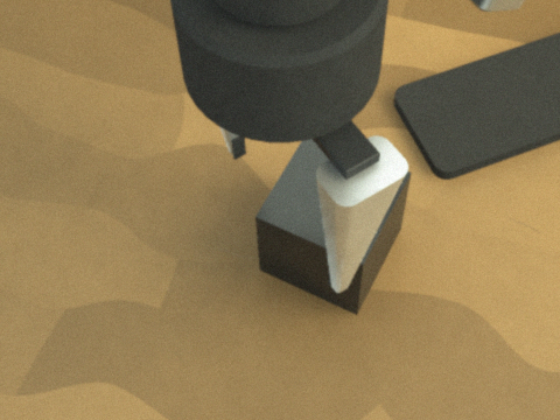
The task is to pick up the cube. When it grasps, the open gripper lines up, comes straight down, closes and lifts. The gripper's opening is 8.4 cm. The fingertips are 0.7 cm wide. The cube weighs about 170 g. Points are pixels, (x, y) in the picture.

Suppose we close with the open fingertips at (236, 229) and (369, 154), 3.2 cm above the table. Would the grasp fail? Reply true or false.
true
